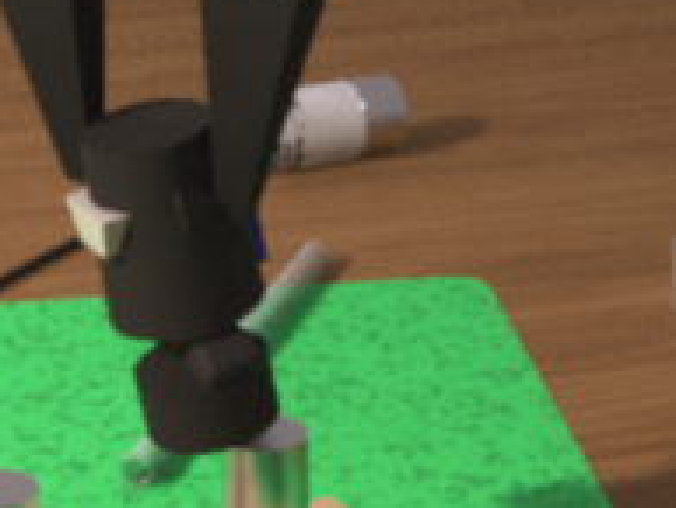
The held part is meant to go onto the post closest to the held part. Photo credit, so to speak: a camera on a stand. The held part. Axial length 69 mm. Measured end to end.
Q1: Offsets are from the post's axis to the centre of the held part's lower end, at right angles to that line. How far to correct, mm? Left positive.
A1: -10.6 mm

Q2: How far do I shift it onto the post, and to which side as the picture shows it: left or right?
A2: 10.6 mm to the right

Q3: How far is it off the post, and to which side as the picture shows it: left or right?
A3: 10.6 mm to the left

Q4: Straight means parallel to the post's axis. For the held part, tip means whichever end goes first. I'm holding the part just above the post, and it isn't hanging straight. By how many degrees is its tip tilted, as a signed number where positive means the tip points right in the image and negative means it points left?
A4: 10°

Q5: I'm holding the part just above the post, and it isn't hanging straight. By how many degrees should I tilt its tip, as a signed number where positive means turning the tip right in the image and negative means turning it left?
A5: -10°

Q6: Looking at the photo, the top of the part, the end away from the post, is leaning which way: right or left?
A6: left

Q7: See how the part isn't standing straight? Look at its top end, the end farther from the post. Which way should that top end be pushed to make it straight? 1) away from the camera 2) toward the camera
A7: 1
